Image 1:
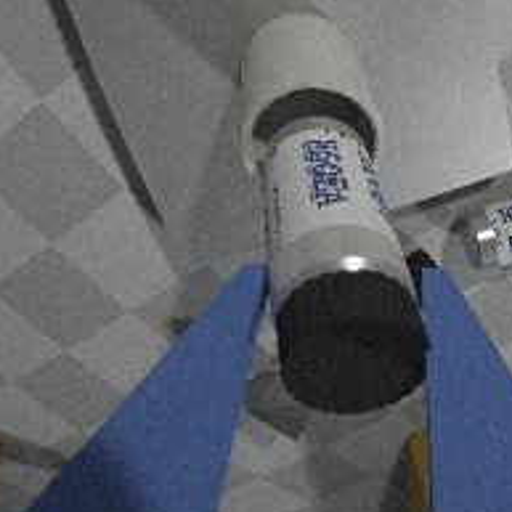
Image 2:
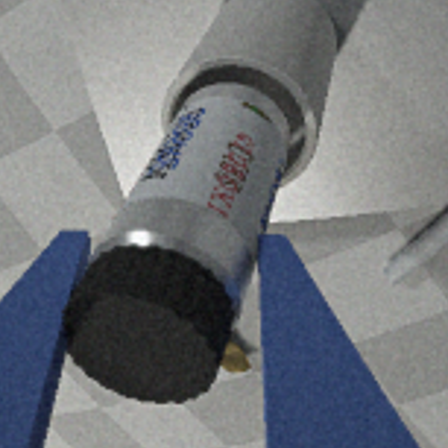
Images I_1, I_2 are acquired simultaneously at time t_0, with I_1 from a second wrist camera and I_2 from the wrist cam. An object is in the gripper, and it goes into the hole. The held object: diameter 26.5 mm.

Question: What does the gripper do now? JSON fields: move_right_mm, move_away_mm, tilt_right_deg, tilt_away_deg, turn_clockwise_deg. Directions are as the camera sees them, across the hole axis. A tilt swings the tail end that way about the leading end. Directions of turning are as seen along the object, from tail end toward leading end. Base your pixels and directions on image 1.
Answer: {"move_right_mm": 0.2, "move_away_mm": -1.7, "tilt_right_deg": 0, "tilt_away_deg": 0, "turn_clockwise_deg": 0}
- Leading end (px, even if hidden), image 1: (314, 159)
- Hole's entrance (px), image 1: (313, 147)
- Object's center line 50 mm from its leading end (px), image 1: (340, 291)
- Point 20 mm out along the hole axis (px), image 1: (321, 189)
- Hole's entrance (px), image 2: (237, 129)
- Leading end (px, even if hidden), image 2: (234, 130)
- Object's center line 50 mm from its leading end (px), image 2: (172, 270)
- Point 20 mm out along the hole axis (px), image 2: (217, 175)
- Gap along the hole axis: 3.4 mm
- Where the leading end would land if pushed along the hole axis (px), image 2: (237, 123)
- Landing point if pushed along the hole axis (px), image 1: (313, 153)
